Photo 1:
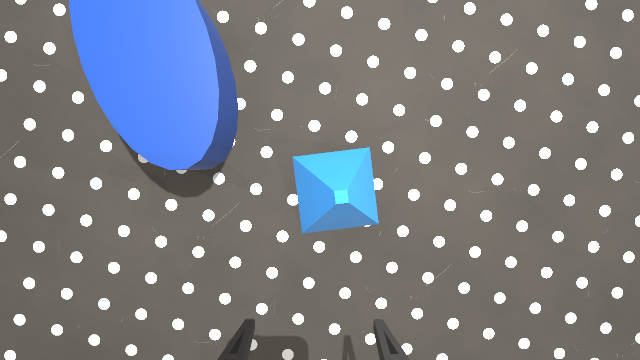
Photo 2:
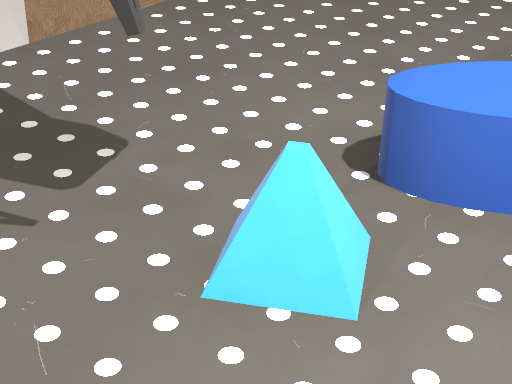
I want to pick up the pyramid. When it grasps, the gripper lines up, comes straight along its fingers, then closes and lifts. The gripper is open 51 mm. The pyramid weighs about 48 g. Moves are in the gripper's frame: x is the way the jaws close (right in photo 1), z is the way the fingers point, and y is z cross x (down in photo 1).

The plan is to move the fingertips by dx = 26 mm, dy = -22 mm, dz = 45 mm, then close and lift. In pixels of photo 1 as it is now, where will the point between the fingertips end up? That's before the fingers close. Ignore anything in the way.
[362, 231]

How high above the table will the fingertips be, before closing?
47 mm

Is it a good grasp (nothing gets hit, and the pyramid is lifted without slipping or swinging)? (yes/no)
no

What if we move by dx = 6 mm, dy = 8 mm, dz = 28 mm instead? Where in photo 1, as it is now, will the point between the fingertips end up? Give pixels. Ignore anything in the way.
[325, 297]

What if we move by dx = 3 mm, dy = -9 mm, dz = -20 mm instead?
[322, 342]

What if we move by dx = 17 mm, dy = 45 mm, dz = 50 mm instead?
[342, 324]

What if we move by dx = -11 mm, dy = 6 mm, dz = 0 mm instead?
[289, 333]

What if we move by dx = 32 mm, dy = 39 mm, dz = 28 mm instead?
[371, 344]

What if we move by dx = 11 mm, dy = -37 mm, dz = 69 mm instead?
[334, 191]
